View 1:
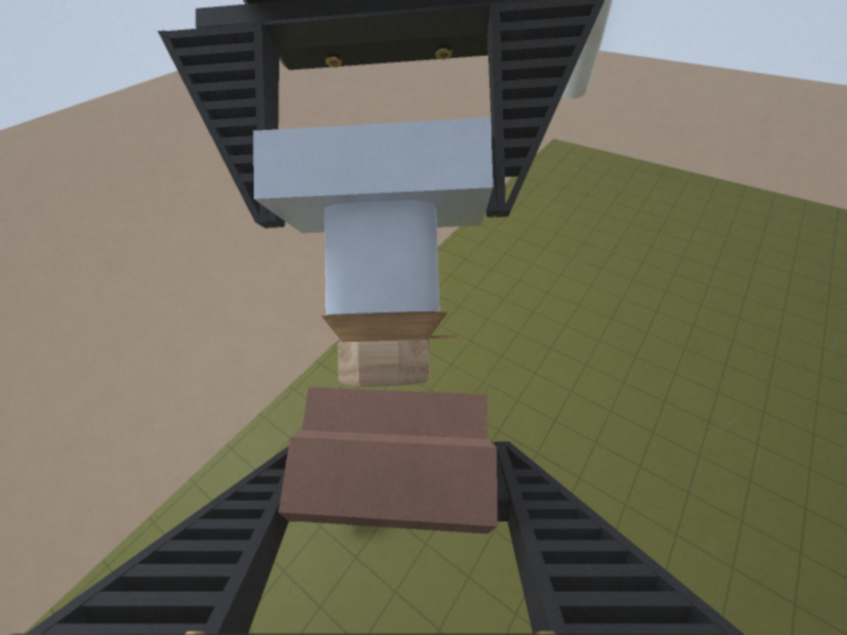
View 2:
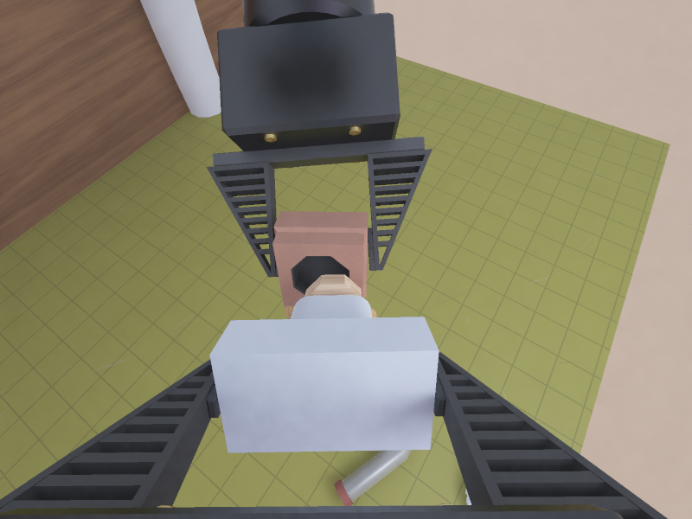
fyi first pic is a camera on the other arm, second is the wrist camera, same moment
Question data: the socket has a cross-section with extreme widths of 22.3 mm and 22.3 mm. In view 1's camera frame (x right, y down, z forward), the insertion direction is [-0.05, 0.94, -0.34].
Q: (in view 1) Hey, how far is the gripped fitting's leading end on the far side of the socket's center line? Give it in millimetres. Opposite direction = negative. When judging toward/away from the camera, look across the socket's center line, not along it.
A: 6
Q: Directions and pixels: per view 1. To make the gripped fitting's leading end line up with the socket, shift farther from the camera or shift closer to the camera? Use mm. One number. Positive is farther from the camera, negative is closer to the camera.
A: -6
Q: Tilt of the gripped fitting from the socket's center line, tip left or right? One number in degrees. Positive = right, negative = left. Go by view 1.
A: 6
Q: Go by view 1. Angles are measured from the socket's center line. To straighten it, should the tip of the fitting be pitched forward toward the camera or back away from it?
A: The tip should be pitched forward toward the camera.
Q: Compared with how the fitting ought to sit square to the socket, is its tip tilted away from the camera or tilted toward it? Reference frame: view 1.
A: Away from the camera
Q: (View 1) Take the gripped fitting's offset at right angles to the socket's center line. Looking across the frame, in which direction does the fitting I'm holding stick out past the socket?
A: To the left.
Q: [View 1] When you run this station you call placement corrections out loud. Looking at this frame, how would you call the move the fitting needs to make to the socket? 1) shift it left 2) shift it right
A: 2
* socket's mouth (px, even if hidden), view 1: (405, 404)
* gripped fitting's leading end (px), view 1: (386, 381)
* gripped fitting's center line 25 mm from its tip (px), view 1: (384, 283)
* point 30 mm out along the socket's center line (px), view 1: (413, 287)
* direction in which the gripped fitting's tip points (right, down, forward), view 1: [0.03, 1.00, -0.05]
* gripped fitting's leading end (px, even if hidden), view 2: (334, 298)
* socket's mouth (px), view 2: (320, 279)
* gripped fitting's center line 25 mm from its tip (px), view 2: (331, 331)
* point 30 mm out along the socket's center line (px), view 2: (310, 335)
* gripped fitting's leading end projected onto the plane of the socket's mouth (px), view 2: (335, 288)
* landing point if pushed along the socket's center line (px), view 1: (384, 406)
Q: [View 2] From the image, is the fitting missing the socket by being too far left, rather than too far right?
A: No
